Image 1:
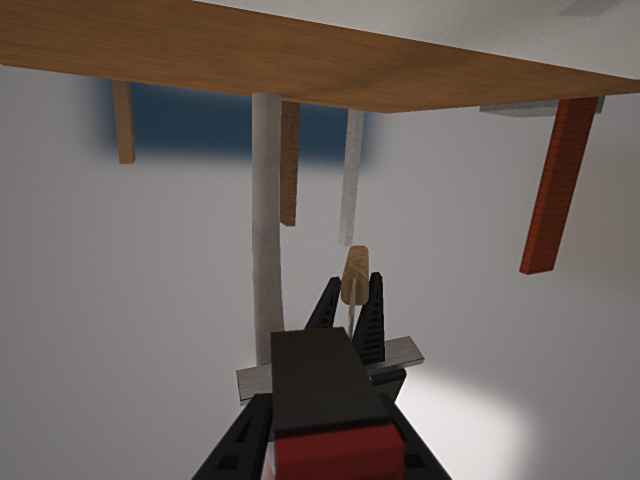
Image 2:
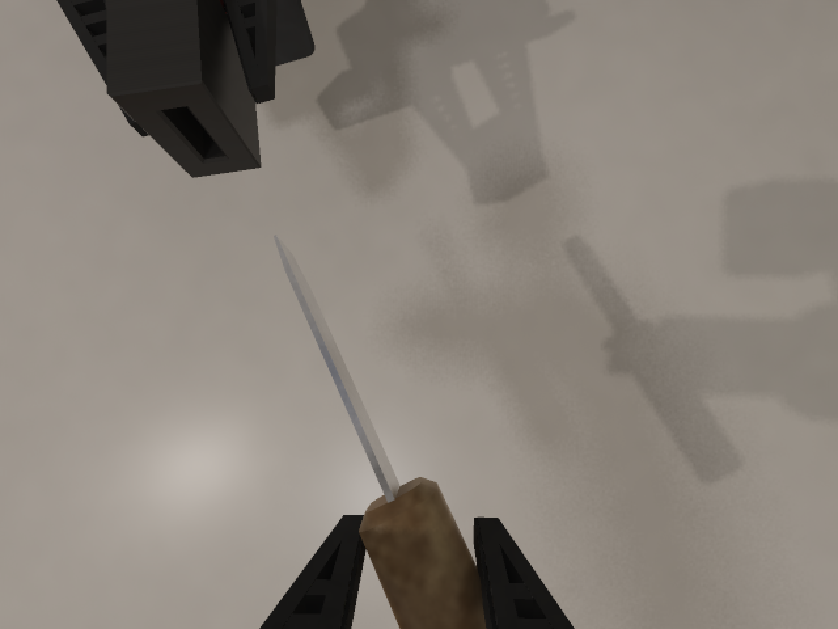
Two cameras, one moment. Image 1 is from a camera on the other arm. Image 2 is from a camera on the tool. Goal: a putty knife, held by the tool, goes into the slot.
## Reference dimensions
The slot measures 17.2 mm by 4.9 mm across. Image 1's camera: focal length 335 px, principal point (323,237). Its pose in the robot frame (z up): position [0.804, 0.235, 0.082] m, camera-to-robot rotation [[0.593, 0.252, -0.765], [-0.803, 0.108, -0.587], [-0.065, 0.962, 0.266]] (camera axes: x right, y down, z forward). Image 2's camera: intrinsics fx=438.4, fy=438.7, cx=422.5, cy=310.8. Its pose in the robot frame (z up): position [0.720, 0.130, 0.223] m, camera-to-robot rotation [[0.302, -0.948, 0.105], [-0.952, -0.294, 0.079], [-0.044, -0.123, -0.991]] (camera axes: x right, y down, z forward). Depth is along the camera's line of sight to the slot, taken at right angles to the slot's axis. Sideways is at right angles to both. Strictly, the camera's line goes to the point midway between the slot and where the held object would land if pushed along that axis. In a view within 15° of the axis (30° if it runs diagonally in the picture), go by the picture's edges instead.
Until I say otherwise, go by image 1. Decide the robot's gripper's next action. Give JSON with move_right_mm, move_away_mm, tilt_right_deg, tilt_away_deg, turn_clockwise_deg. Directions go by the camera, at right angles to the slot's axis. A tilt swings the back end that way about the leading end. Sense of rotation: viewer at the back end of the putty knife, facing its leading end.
{"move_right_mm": -15.0, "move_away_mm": -10.3, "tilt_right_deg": -16, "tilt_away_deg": -6, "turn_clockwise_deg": 0}
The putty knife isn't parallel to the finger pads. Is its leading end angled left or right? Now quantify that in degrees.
27 deg left
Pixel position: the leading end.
(348,339)
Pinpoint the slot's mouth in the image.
(307,385)
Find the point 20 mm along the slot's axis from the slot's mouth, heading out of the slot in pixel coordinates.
(299,343)
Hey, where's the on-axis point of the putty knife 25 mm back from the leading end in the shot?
(352,310)
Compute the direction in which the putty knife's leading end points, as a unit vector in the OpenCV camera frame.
[-0.13, 0.18, -0.98]
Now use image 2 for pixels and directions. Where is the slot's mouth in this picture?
(196,137)
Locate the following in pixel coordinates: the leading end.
(283,245)
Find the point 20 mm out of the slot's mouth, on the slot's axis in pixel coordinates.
(201,224)
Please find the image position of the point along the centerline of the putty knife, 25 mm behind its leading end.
(336,364)
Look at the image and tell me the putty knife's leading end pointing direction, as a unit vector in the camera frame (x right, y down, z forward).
[-0.44, -0.87, 0.21]
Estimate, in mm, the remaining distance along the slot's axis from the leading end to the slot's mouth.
29.2 mm
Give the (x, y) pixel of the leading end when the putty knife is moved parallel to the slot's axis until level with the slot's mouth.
(269,109)
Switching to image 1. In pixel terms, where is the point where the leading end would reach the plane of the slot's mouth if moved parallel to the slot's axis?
(377,396)
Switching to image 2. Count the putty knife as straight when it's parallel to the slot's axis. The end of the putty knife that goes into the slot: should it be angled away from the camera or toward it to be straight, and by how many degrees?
Toward the camera, 7°
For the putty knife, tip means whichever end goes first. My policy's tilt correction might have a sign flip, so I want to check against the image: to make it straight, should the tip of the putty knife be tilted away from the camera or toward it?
The tip should be tilted toward the camera.
